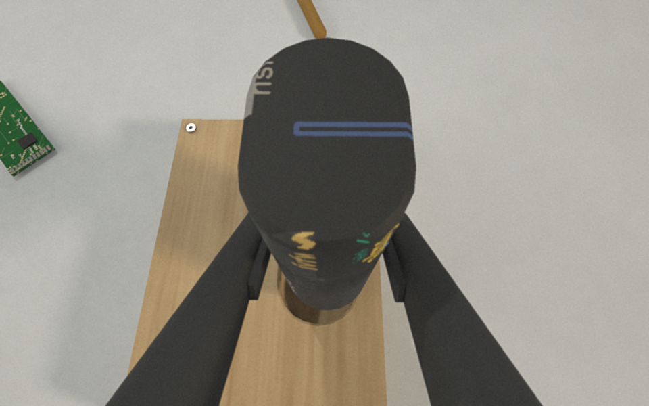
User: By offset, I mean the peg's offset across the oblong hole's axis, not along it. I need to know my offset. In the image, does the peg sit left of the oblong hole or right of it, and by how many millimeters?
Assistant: Right of it, 3 mm

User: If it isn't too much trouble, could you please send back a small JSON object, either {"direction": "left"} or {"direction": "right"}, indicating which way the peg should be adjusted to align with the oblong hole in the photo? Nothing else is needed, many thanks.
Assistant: {"direction": "left"}

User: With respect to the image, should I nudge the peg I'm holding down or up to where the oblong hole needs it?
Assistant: down
